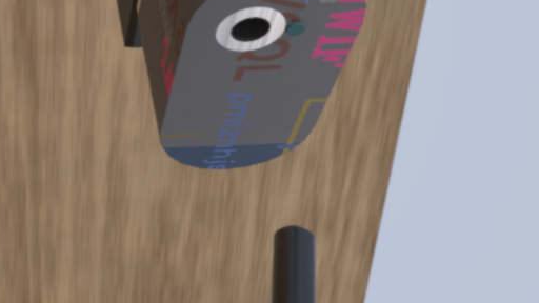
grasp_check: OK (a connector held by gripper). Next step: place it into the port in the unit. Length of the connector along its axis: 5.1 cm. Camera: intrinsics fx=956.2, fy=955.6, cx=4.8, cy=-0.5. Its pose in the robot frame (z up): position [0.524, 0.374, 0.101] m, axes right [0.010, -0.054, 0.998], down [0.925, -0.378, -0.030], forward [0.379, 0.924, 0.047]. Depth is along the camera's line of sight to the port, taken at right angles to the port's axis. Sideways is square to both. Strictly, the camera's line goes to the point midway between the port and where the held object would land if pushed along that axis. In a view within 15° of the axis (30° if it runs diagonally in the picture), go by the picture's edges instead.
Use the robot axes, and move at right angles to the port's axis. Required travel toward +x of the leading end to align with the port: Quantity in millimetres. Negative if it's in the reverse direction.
-4
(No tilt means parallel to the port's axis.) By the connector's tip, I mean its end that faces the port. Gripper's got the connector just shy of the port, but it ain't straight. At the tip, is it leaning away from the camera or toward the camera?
Away
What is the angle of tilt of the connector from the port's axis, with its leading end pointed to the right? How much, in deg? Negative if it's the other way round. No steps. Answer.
13
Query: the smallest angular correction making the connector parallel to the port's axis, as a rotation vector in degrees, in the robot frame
[-15, -8, 8]
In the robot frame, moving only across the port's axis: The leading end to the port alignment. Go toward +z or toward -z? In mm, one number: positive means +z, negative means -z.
0
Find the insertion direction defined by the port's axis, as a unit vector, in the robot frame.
[-0.45, 0.89, 0.00]
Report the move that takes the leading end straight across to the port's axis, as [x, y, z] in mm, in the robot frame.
[-4.3, -2.2, -0.5]
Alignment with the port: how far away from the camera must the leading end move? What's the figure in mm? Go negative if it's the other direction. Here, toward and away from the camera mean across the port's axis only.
-5
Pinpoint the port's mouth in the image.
(250, 29)
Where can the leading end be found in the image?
(294, 233)
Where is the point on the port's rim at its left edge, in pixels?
(230, 34)
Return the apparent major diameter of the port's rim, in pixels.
41 px
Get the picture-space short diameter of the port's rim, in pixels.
24 px
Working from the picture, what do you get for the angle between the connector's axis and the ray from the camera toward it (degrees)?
53°
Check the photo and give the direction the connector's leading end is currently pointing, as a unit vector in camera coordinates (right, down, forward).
[0.24, -0.64, 0.73]
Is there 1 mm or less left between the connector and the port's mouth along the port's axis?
No
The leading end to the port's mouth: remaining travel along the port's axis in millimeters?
22 mm
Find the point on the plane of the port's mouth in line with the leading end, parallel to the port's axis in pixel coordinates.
(245, 55)
